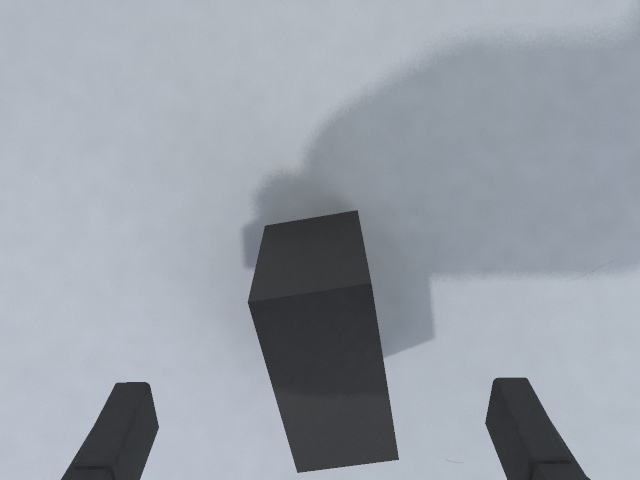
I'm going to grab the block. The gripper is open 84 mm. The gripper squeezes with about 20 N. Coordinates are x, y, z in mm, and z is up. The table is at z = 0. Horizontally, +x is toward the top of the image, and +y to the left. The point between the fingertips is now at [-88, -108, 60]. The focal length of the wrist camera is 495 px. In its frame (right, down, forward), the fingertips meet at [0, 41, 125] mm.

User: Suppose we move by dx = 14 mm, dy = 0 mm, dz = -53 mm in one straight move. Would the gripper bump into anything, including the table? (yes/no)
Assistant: no

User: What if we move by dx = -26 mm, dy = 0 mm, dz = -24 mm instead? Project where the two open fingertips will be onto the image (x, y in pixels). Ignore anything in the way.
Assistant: [189, 410] and [452, 407]

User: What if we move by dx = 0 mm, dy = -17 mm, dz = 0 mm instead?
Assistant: [222, 405] and [555, 401]

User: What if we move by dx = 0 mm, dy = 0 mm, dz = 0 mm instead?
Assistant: [155, 404] and [487, 399]

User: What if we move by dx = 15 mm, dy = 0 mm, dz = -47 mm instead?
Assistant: [190, 263] and [450, 260]

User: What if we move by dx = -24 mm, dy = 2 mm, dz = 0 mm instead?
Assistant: [160, 472] and [467, 468]

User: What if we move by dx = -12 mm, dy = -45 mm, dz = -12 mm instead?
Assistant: [330, 407] and [625, 403]

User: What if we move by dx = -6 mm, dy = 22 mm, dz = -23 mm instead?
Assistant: [107, 362] and [388, 359]
